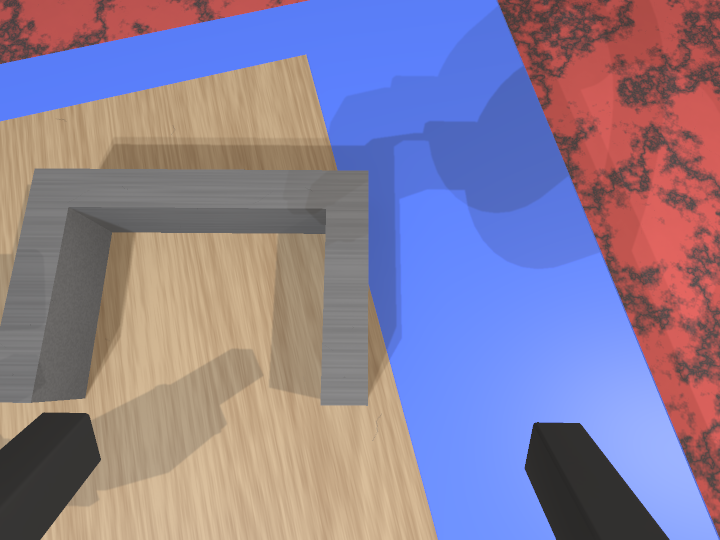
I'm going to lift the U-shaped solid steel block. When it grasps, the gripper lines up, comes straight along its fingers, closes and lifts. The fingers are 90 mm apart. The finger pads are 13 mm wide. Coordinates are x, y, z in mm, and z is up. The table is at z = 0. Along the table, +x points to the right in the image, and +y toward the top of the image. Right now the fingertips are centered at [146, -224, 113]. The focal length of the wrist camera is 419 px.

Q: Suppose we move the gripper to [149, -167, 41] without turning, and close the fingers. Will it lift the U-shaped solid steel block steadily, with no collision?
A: No.

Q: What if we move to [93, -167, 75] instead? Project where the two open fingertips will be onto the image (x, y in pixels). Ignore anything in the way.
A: [30, 236] and [302, 241]

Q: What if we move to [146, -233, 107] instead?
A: [107, 475] and [521, 484]

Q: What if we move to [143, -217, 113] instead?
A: [82, 400] and [506, 409]

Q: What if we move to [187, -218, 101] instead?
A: [299, 405] and [676, 412]
